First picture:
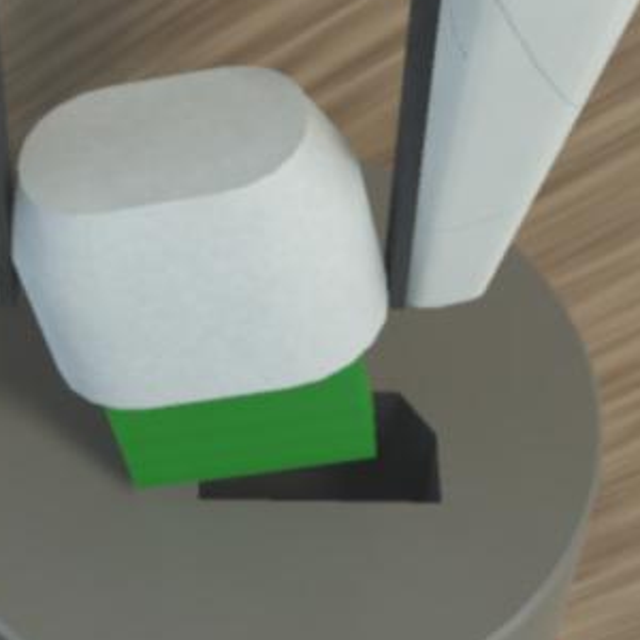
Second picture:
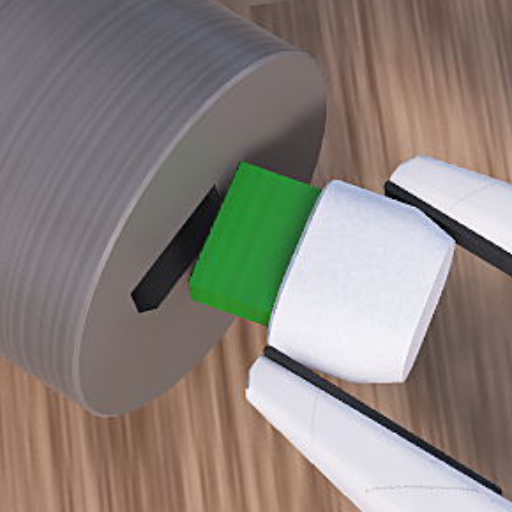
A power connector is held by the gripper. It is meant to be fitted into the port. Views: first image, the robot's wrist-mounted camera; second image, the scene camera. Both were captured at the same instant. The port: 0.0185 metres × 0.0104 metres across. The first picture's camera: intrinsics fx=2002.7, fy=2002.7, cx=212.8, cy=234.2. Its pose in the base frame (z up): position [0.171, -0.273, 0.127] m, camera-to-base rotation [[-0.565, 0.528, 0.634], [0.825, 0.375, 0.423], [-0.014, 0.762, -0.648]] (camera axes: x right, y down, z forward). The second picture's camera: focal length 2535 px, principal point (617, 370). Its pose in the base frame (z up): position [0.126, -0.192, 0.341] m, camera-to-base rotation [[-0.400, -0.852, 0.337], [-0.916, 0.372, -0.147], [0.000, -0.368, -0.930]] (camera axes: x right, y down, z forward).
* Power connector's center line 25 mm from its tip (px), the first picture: (178, 189)
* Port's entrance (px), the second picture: (179, 254)
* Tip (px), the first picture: (256, 424)
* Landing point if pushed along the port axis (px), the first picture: (255, 441)
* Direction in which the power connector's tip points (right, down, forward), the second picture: [-0.94, -0.33, 0.03]
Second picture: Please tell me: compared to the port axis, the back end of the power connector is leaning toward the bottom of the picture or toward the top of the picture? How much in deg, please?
Up, 11 degrees
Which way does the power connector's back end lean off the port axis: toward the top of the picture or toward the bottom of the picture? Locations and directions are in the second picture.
Up
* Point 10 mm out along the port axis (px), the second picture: (241, 292)
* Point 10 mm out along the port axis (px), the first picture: (324, 367)
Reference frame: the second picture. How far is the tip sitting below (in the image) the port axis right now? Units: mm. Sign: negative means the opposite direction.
-5
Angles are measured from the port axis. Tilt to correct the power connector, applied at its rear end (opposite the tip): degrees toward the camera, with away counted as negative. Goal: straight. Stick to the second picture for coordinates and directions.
9°
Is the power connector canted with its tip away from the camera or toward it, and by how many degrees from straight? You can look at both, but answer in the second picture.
Tip toward the camera, 9°
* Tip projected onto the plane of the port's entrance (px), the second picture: (201, 227)
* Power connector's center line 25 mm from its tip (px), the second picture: (394, 298)
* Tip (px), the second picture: (215, 235)
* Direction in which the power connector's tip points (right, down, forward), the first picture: [0.23, 0.71, 0.67]
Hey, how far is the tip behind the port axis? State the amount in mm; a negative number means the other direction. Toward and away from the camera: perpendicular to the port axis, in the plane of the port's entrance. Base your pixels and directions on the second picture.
2
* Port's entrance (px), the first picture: (318, 444)
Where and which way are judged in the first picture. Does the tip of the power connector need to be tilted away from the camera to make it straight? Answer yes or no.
yes
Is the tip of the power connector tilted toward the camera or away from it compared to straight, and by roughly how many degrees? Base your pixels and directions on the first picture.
Toward the camera, 5°
